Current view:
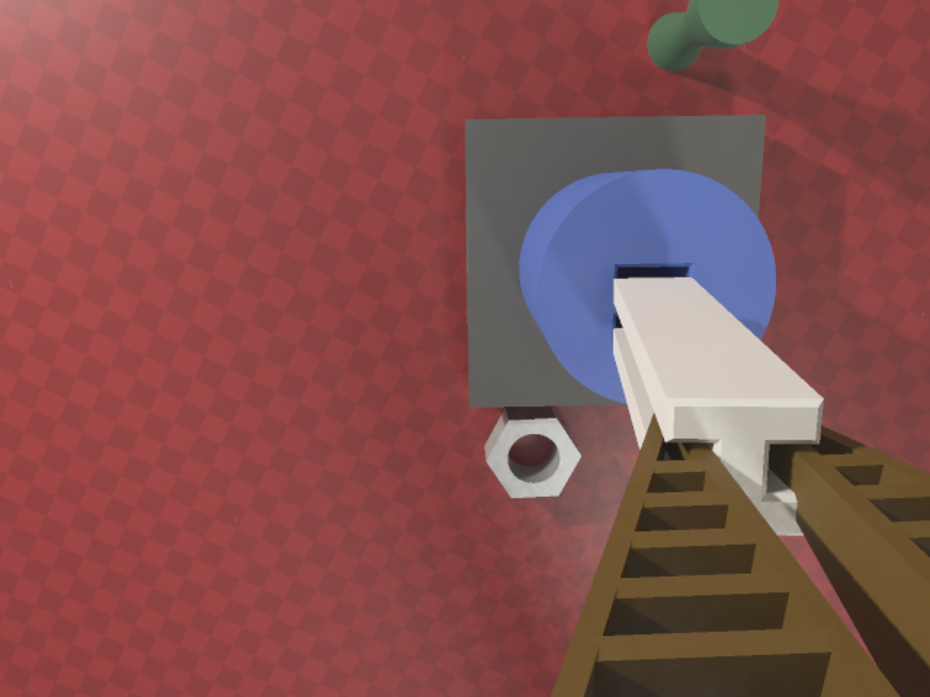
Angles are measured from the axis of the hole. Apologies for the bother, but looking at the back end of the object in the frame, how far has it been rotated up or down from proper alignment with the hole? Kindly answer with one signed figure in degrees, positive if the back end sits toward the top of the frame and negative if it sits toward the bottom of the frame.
-2°

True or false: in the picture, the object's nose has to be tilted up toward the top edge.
False

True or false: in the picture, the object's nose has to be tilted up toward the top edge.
False

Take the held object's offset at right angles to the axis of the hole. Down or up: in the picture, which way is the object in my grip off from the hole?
down

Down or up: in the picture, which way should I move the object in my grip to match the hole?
up

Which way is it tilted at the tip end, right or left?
right

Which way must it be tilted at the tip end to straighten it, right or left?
left

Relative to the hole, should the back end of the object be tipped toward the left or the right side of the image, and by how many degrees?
Toward the right side, 8 degrees

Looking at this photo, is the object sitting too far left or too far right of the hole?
It's sitting too far left.

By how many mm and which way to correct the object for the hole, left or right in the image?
2.7 mm right
